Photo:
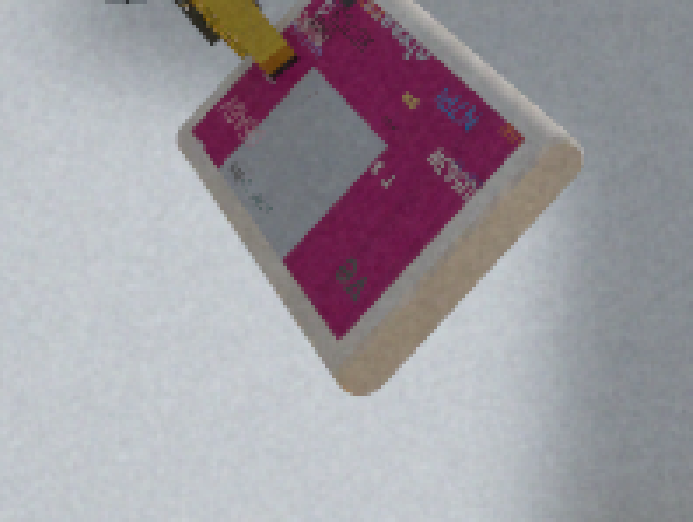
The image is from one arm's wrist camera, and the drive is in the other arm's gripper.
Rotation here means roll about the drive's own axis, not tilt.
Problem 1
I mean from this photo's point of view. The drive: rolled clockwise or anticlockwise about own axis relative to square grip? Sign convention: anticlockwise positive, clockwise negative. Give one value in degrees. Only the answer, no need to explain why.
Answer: 10.7
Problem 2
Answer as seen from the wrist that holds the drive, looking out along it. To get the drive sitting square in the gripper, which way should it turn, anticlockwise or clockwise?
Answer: anticlockwise
